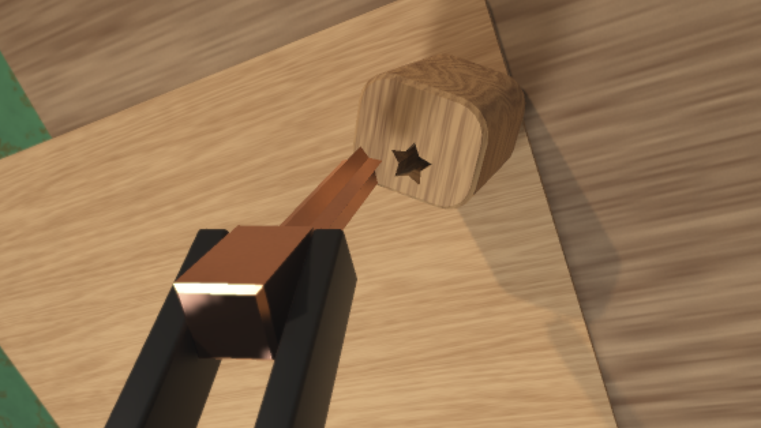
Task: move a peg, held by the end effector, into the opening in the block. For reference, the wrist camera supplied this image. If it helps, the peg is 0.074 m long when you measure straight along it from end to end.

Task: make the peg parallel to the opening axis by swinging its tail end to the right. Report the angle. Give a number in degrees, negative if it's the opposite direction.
-10.4
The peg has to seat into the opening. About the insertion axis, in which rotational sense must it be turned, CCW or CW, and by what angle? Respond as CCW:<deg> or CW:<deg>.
CW:16.1
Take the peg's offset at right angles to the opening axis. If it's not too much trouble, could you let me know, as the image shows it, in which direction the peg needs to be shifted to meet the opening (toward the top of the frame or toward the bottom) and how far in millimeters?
Toward the bottom of the frame, 2.5 mm
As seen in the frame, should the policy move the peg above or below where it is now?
Below
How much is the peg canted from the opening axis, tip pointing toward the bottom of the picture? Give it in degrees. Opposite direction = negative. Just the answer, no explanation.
-2.4
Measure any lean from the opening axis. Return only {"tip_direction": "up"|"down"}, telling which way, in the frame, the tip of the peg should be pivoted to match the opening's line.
{"tip_direction": "down"}
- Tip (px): (363, 166)
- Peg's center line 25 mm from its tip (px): (331, 203)
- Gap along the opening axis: 13.3 mm
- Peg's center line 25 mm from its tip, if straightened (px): (311, 197)
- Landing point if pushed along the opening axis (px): (385, 153)
